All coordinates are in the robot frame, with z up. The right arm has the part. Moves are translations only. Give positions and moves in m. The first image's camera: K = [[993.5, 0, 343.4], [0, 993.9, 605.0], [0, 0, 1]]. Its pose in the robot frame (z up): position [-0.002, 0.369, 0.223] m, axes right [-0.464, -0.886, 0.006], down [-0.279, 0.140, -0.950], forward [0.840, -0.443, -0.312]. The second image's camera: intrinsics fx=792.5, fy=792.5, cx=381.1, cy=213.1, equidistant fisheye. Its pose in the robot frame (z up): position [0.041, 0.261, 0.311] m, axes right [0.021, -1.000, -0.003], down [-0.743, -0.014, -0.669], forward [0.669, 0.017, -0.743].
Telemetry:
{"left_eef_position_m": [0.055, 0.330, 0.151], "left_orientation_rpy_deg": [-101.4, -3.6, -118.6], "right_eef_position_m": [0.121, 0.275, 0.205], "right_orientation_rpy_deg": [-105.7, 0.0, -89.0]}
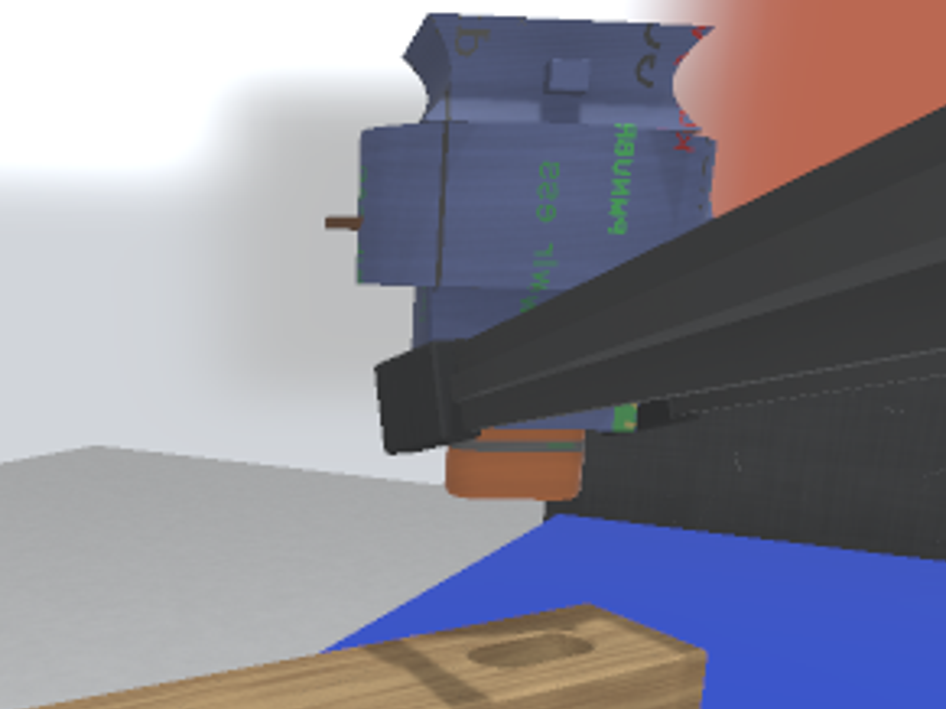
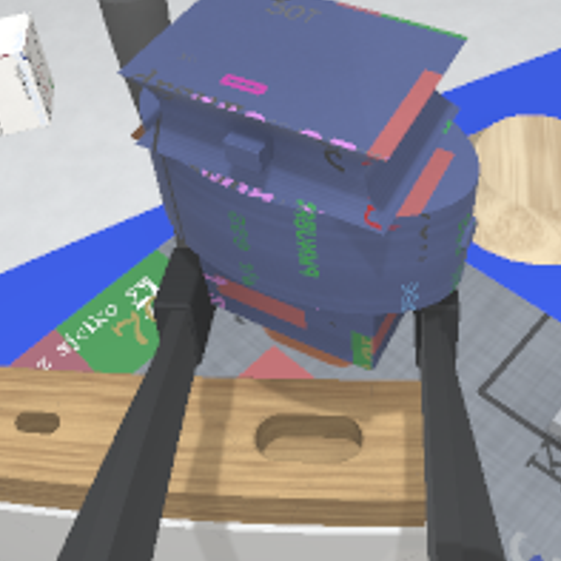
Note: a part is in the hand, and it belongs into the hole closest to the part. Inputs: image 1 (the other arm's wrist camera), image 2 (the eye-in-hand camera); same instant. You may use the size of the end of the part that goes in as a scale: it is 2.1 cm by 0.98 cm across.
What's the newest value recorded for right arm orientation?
[-105.7, 0.0, -89.0]
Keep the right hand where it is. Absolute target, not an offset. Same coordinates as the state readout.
[0.121, 0.275, 0.205]
